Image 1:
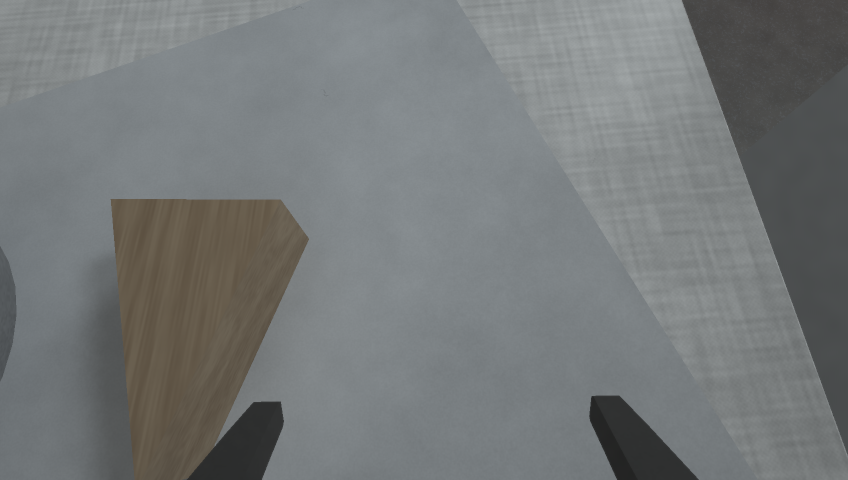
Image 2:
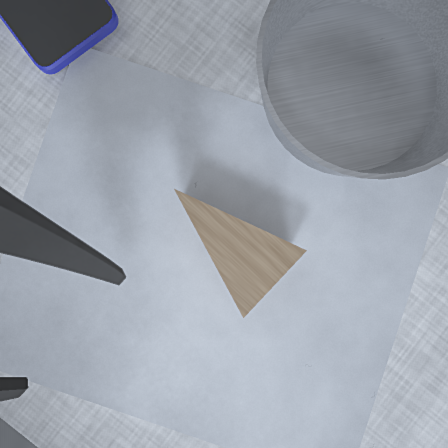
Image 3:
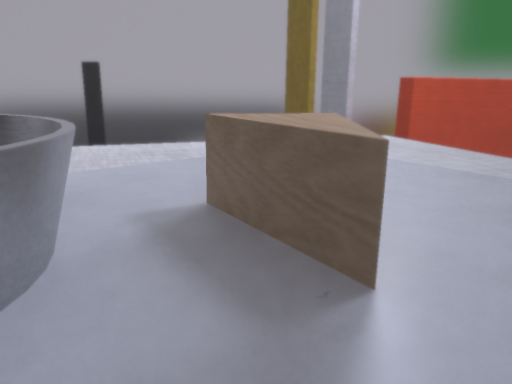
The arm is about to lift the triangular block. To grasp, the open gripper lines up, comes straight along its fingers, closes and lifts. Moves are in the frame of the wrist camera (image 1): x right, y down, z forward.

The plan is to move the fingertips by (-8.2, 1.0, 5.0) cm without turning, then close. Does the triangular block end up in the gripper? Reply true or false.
true

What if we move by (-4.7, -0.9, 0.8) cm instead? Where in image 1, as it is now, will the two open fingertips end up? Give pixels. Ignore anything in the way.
(83, 356) and (365, 351)

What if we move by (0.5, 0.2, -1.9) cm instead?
(280, 463) and (663, 457)

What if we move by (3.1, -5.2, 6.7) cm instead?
(428, 195) and (610, 191)

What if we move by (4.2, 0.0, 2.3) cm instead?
(471, 379) and (722, 374)

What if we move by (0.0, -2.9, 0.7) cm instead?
(291, 268) and (579, 262)

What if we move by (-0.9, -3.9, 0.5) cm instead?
(250, 226) and (542, 219)

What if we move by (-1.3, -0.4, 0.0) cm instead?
(221, 392) and (528, 386)
